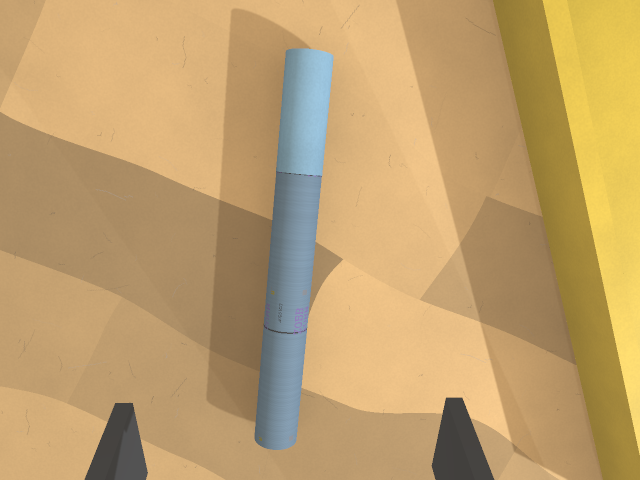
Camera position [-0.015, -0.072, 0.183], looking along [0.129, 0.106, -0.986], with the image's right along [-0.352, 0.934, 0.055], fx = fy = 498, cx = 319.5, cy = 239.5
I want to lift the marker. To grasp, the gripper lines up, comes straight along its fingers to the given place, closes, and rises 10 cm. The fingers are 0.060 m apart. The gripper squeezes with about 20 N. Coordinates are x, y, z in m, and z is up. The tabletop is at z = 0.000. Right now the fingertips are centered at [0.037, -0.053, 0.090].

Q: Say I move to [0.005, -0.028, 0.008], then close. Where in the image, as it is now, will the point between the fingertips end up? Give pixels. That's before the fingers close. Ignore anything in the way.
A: [386, 255]

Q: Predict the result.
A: A finger hits the marker on the way in.

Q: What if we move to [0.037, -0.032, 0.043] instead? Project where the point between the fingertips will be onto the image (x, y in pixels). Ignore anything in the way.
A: [357, 370]

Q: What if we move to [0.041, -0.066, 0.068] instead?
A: [234, 383]

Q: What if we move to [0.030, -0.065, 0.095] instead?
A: [244, 401]
